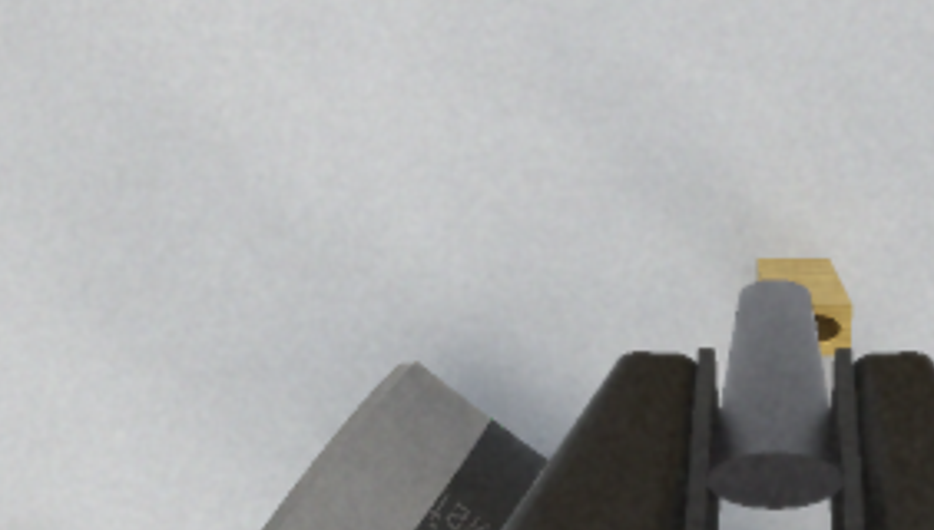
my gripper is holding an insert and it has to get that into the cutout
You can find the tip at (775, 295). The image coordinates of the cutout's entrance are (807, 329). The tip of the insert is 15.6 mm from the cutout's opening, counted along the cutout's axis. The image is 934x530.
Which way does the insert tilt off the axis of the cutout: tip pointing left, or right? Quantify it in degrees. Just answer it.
right, 3°
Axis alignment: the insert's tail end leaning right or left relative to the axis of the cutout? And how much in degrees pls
left, 3°
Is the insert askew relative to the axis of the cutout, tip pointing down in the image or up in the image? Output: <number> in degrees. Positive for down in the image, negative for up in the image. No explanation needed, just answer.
2
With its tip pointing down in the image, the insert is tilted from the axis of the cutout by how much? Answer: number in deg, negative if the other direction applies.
2
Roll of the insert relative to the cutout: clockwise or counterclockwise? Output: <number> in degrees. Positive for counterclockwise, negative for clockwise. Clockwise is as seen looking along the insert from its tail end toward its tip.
2
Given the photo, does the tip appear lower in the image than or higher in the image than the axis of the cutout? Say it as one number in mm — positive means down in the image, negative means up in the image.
-9
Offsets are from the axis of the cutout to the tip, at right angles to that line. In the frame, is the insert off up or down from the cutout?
up
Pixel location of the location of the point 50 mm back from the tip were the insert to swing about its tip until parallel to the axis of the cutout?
(804, 436)
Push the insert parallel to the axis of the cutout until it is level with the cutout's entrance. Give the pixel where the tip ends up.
(769, 270)
